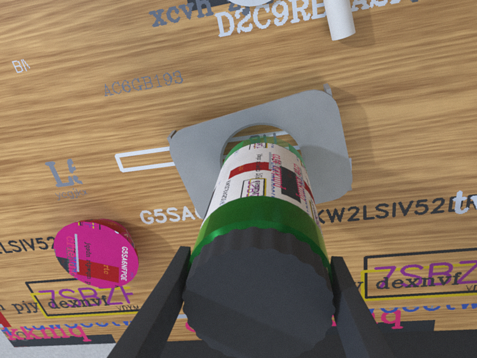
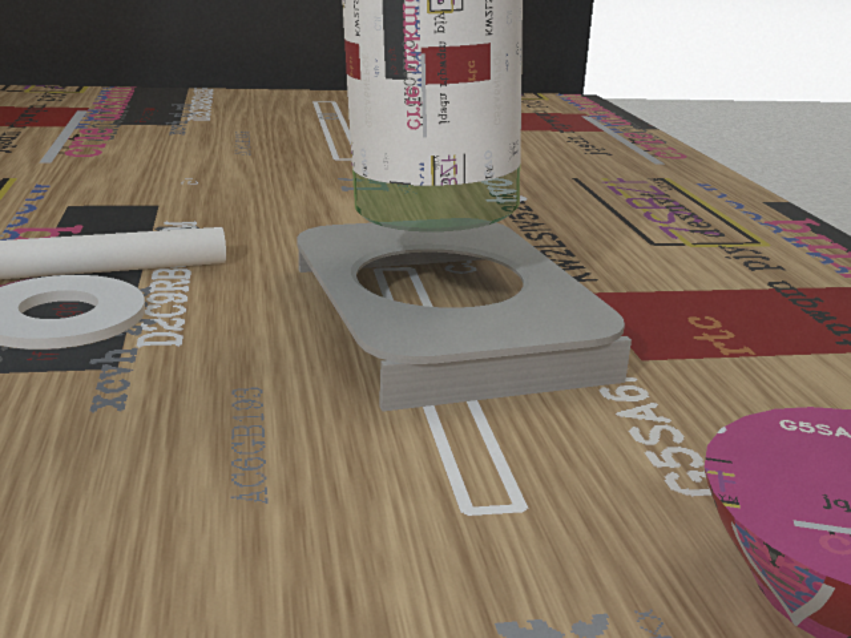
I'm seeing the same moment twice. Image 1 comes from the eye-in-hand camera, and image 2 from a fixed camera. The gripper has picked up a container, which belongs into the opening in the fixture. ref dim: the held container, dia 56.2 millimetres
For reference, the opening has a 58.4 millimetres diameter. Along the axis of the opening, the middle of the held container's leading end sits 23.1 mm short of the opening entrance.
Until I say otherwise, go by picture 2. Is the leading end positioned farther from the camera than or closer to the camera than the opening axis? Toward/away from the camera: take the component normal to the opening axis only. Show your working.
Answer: Picture 2: leading end at (437, 208), opening at (440, 273)
Picture 1: leading end at (263, 175), opening at (262, 163)
Let g be the gap along the axis, d the offset away from picture 2's camera, and s the offset to the right in picture 2
s ≈ -2.3 mm
In picture 2 it looks 22.1 mm out along the axis: 0.94 g + 0.35 d = 22.1
In picture 1 it looks 1.6 mm across the axis (right is positive): 1.0 d = 1.6
Solving: g = 22.9 mm, d = 1.6 mm
Final answer: Farther
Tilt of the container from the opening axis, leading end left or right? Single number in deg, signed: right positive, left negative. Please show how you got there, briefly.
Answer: Leading end at (437, 208)
50 mm back along its center line: (433, 57)
If it were straight, that would be at (445, 57)
The difference has a component of 11.4 px left
At about 3.12 px/mm, that's 11.4 / 3.12 = 3.7 mm
Its back end leans asin(3.7 / 50) = 4° that way, so its leading end points right
Final answer: 4
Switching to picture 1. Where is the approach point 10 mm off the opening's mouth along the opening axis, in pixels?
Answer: (261, 169)
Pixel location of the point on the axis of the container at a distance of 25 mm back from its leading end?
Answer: (262, 192)
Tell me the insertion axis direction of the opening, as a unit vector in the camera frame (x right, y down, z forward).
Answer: [0.09, -0.48, 0.87]
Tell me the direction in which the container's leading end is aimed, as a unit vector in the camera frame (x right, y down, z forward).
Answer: [0.09, -0.41, 0.91]
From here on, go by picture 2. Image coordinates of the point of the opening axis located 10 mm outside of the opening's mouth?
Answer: (441, 246)
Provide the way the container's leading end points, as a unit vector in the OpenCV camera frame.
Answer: [0.03, 0.92, 0.39]
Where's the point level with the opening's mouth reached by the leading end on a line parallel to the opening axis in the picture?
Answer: (433, 271)
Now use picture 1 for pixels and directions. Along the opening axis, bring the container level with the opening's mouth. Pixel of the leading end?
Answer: (264, 160)
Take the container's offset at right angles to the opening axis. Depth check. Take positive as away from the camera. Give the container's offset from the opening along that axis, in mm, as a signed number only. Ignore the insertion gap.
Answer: -2.3
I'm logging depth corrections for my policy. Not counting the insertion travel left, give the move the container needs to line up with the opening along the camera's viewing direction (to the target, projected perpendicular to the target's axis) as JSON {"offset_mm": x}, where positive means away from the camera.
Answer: {"offset_mm": 2.3}
